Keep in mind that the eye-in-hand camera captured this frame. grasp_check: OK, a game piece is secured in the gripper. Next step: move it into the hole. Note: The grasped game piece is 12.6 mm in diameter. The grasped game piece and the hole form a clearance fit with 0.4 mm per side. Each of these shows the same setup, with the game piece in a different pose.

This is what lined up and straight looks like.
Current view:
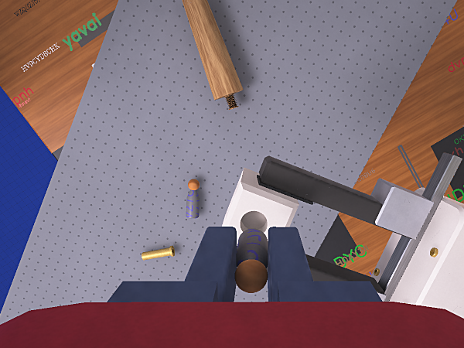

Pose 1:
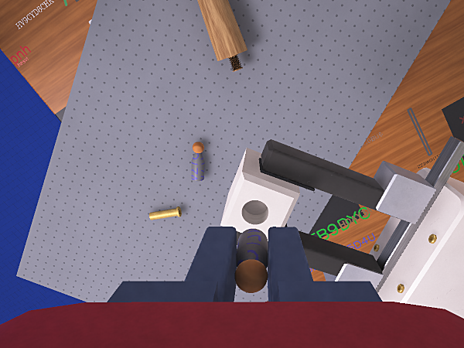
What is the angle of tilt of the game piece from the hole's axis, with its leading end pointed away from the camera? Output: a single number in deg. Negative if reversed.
9

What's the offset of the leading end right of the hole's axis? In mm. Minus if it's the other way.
0.0

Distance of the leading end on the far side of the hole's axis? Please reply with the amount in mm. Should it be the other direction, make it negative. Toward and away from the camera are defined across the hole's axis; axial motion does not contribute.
0.0
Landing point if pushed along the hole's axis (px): (255, 212)

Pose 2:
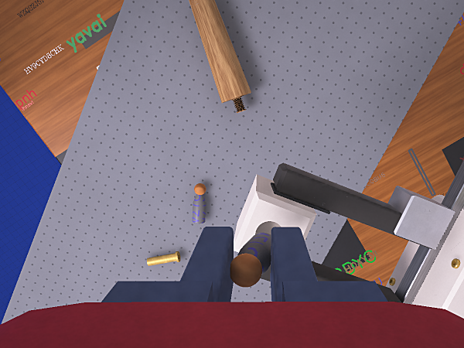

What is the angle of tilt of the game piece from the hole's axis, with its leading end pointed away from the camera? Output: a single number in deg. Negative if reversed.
7

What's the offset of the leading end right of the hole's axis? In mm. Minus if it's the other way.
-2.9

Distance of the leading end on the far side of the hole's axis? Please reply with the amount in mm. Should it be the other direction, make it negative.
-0.8
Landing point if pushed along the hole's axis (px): (263, 233)

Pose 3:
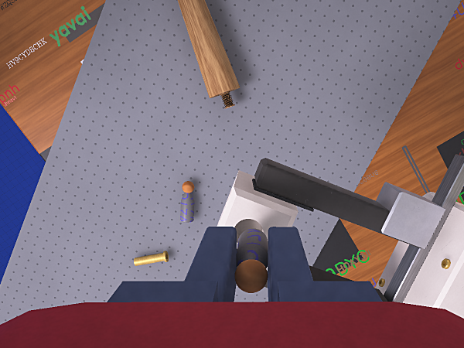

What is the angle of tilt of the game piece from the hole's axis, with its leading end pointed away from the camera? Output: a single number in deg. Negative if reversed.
0

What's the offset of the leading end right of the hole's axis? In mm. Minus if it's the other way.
2.2

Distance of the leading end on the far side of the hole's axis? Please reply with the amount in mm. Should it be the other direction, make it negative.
1.2
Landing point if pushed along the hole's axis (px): (253, 236)

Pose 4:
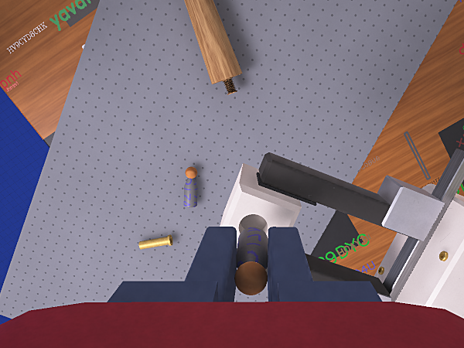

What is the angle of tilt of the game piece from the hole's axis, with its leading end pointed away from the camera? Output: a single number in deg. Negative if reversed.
1

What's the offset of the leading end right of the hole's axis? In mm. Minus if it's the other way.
0.1

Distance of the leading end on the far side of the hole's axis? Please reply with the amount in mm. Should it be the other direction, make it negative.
0.1
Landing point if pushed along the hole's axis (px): (253, 228)

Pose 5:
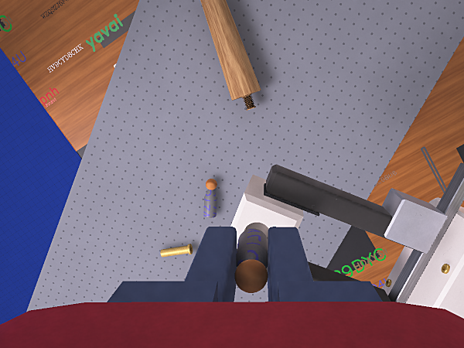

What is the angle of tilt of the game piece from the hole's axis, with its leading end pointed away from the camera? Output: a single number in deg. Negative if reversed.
2

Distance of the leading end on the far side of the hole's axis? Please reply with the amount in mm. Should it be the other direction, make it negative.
-5.1
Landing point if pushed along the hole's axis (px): (257, 225)

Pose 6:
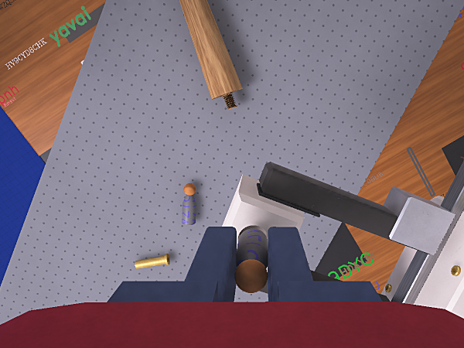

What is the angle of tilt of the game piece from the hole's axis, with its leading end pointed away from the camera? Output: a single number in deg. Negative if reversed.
0

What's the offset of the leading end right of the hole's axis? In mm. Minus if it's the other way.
-0.1

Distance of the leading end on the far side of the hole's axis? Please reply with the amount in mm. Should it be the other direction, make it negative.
0.1
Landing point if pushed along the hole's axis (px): (253, 240)
